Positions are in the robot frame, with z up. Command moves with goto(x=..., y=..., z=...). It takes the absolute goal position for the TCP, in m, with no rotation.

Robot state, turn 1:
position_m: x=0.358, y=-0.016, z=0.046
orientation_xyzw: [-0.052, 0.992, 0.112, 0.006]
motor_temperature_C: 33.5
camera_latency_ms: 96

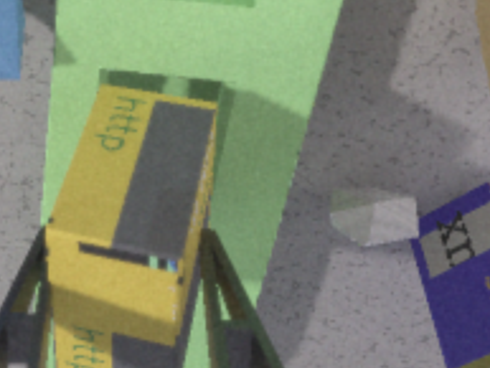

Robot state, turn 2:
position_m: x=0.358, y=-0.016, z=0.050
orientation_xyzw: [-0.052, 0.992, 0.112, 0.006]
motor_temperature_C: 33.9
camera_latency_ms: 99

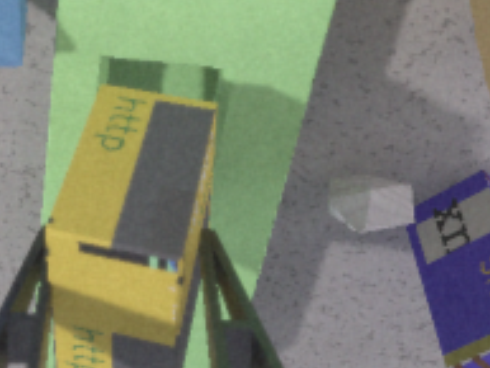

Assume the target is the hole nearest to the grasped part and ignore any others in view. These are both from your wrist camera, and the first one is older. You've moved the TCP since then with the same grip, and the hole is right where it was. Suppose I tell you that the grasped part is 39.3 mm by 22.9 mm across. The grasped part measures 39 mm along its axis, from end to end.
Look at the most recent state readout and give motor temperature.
33.9 C
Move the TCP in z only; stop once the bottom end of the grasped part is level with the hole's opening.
goto(x=0.358, y=-0.016, z=0.041)
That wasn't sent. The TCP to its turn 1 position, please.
goto(x=0.358, y=-0.016, z=0.046)
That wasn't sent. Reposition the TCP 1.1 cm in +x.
goto(x=0.369, y=-0.016, z=0.050)
